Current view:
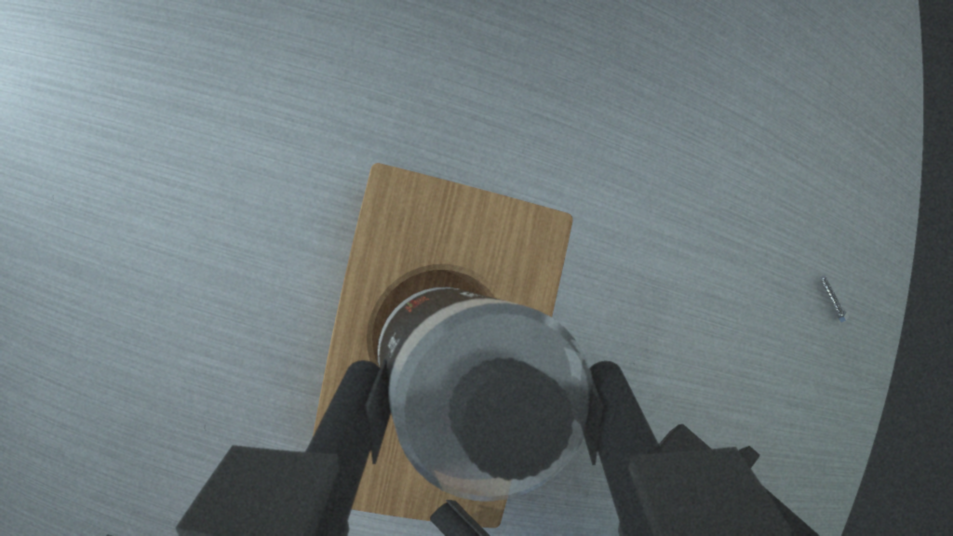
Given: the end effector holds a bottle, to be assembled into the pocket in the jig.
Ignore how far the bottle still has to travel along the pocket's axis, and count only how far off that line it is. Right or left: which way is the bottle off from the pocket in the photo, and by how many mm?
Left, 2 mm
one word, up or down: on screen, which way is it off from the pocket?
down
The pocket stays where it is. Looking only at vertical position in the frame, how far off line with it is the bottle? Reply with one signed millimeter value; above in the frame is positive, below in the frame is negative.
-2 mm
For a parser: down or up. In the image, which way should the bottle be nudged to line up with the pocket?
up
